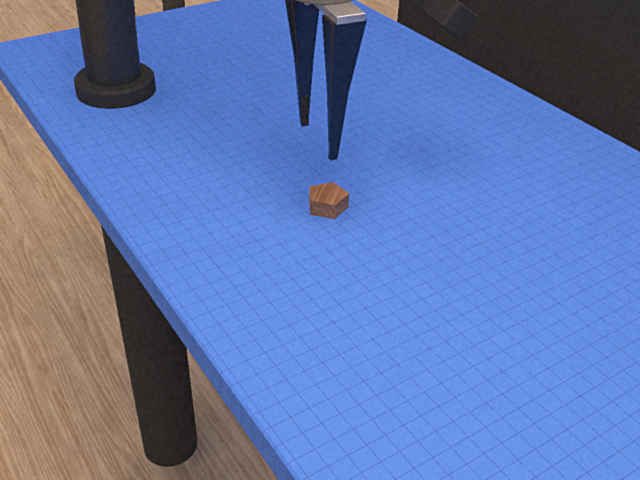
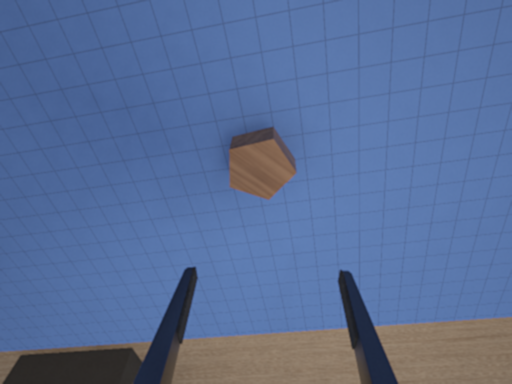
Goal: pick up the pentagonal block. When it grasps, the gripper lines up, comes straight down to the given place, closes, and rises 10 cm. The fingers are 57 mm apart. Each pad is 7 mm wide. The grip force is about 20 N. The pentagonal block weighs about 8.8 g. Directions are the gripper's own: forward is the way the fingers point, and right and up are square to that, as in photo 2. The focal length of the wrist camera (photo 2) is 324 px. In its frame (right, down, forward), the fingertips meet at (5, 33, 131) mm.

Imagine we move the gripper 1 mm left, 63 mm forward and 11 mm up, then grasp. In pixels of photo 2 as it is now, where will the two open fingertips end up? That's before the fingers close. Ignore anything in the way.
(215, 168) and (320, 169)

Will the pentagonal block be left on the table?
No
